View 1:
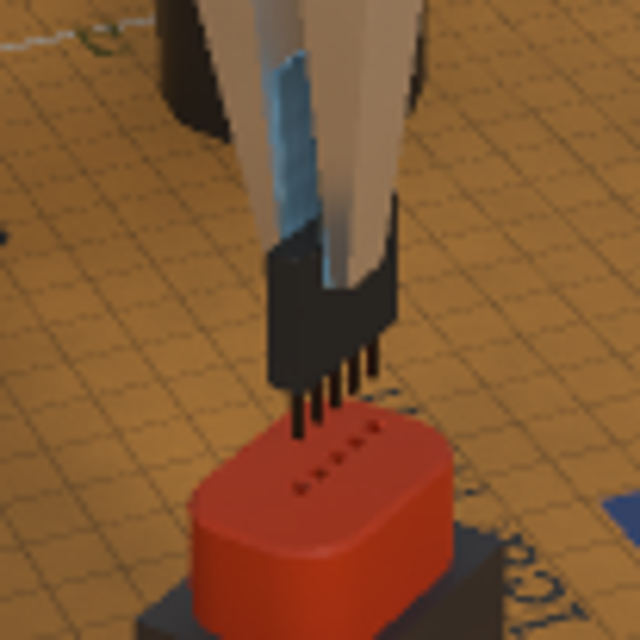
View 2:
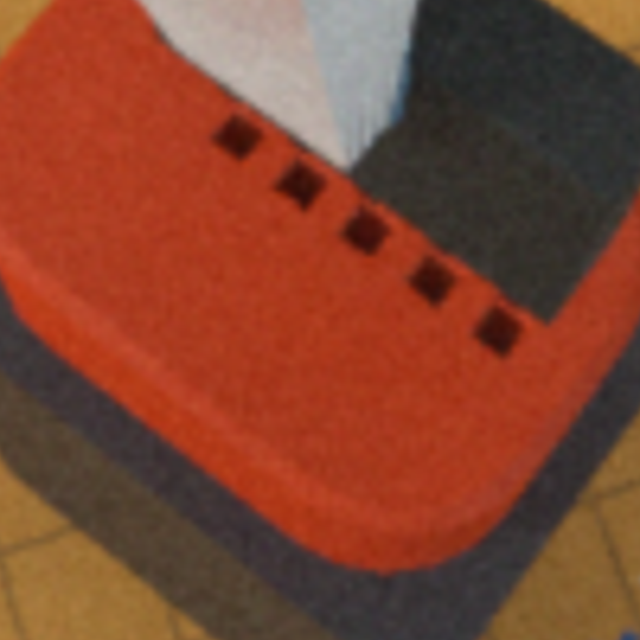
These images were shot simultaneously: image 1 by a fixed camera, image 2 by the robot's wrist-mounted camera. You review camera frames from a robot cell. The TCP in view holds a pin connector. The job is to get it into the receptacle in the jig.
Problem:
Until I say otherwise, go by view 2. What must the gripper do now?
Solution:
It's lined up and straight, so guide it straight in.
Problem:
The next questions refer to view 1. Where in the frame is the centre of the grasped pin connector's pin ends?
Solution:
(335, 407)
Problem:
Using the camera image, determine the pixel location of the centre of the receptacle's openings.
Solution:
(336, 456)
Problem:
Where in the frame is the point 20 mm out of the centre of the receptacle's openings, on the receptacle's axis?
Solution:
(334, 344)
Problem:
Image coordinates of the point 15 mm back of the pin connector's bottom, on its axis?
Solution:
(334, 322)
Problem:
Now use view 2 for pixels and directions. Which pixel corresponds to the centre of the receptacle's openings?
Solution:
(367, 230)
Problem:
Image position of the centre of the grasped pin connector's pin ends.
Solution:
(373, 189)
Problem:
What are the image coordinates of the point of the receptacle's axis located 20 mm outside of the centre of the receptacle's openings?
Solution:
(383, 129)
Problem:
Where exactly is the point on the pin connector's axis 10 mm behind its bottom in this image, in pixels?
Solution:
(381, 136)
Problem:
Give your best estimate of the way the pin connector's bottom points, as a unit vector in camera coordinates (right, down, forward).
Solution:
[-0.01, 0.38, 0.93]
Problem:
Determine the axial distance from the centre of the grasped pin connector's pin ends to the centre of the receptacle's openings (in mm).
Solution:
8.9
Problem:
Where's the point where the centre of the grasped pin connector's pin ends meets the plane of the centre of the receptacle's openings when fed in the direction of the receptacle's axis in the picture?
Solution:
(367, 230)
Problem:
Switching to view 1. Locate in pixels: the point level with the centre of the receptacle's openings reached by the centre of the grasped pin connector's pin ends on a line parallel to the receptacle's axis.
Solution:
(336, 456)
